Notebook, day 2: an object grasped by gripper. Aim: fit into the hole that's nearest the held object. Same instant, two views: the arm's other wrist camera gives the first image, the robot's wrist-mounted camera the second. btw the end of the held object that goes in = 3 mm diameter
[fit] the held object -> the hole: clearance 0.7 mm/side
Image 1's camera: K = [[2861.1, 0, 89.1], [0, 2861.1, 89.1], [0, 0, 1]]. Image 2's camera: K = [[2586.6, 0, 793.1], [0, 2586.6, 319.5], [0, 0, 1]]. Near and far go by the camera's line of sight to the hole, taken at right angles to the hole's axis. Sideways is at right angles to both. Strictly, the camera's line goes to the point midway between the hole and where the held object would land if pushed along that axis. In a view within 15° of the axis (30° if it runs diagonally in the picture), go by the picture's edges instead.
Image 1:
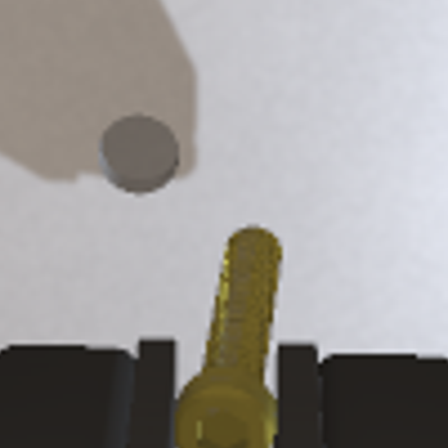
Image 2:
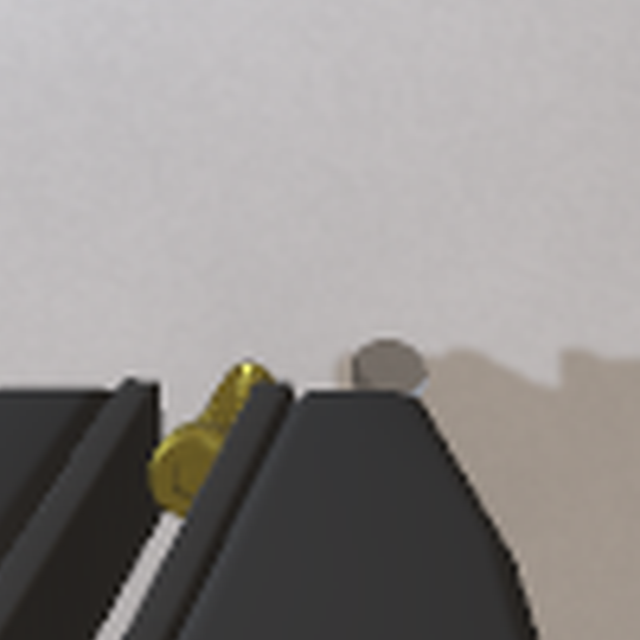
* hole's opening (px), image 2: [389, 374]
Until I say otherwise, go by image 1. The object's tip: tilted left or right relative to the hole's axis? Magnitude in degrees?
4° right
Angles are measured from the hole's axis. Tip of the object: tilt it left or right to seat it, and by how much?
Left by 4°
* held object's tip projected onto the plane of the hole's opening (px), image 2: [278, 332]
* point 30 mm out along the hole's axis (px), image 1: [112, 347]
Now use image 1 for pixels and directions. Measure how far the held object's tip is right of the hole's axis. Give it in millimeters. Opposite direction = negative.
6
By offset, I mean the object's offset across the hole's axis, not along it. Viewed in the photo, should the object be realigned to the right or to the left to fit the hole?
Left
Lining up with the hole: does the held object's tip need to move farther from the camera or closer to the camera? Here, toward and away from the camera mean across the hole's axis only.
closer
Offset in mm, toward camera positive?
-2 mm
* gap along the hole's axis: 8 mm
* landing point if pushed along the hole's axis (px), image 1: [253, 202]
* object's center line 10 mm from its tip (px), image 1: [237, 345]
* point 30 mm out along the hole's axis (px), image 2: [293, 615]
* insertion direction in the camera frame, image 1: [0.05, -0.26, 0.96]
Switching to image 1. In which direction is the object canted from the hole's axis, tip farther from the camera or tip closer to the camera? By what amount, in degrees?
9° closer
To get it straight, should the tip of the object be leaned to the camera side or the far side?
Lean it 9° to the far side.
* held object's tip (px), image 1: [253, 250]
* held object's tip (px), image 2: [249, 387]
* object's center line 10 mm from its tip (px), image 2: [223, 433]
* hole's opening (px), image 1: [138, 154]
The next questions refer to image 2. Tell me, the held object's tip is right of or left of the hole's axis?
left
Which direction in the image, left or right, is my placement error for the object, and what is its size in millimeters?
Left, 7 mm
